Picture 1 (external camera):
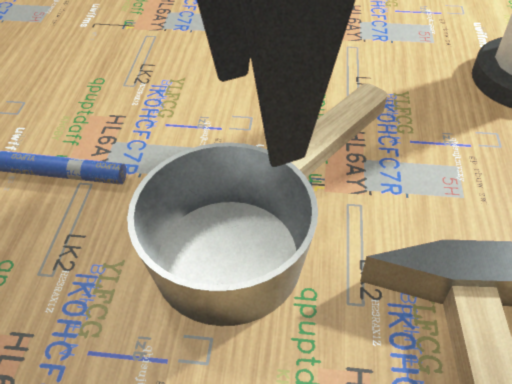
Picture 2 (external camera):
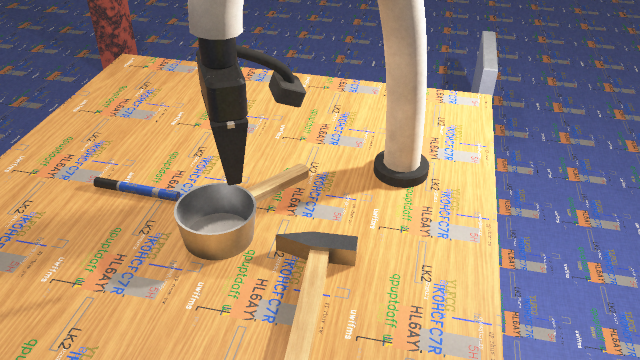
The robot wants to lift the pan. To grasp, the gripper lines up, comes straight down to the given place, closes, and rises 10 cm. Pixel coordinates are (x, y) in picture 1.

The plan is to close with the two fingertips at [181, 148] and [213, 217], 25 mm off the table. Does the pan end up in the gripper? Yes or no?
Yes

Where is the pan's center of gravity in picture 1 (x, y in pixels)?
[235, 231]
